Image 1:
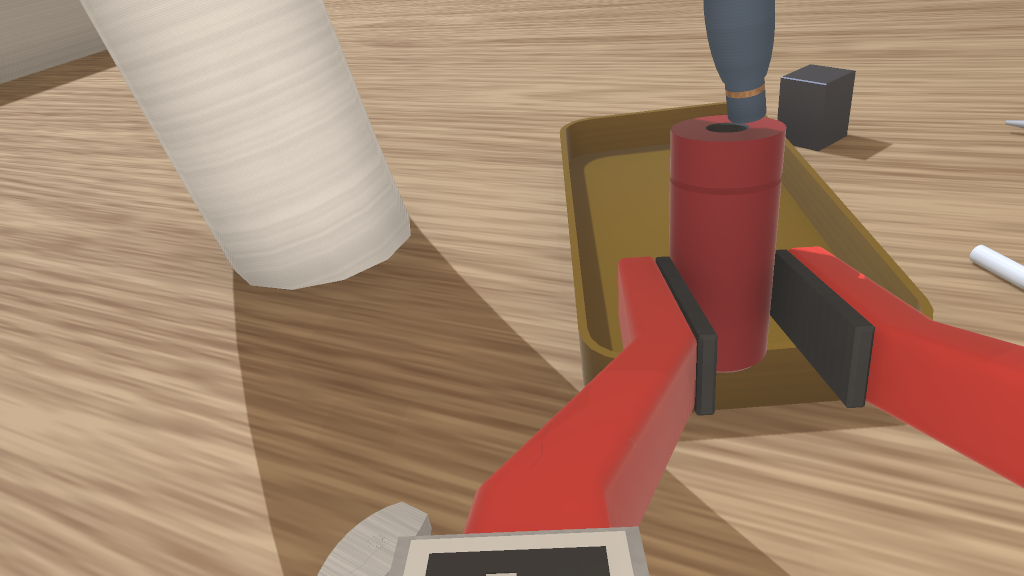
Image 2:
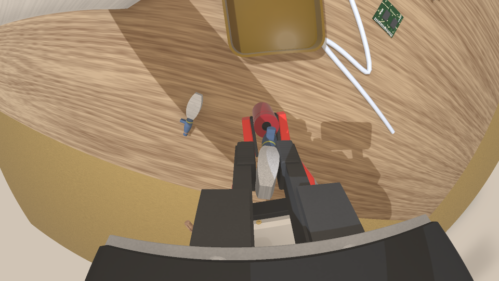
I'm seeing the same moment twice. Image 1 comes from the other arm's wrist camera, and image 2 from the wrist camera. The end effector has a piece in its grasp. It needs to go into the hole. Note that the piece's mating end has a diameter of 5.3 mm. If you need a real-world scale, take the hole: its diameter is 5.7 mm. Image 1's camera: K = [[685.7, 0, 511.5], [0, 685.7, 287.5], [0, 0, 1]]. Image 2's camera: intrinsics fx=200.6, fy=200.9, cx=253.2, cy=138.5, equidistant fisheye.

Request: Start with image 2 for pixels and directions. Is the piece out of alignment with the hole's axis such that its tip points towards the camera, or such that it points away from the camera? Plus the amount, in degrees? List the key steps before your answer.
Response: Tip at (270, 131)
50 mm back along its center line: (265, 185)
If it were straight, that would be at (283, 172)
The difference has a component of 8.8 px away from the camera
At about 1.95 px/mm, that's 8.8 / 1.95 = 4.5 mm
Its rear end leans asin(4.5 / 50) = 5° that way, so its tip points towards the camera
Answer: towards, 5 degrees
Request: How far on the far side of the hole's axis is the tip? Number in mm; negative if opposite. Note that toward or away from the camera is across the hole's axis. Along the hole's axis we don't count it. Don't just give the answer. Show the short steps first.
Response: Image 2: tip at (270, 131), hole at (266, 126)
Image 1: tip at (747, 116), hole at (727, 127)
Let g be the gap along the axis, d the offset away from image 2's camera, and s the offset to the right in image 2
s ≈ 1.5 mm
In image 2 it looks 3.6 mm out along the axis: 0.33 g + 0.94 d - 0.02 s = 3.6
In image 1 it looks 1.5 mm out along the axis: 0.97 g - 0.21 d + 0.1 s = 1.5
Solving: g = 2.1 mm, d = 3.1 mm
Answer: 3.1
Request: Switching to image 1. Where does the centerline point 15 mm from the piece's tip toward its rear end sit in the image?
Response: (739, 8)
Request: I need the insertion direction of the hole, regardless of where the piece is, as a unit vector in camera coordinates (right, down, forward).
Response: [0.09, 0.90, 0.43]
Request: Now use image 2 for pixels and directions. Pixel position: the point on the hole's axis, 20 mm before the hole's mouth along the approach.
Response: (270, 137)
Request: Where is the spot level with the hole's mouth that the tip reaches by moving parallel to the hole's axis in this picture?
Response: (270, 129)
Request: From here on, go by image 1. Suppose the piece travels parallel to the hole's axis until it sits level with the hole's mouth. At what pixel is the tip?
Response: (746, 130)
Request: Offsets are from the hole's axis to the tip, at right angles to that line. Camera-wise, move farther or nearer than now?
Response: Farther
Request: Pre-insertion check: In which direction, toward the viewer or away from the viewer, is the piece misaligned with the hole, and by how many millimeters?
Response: Toward the viewer, 2.2 mm
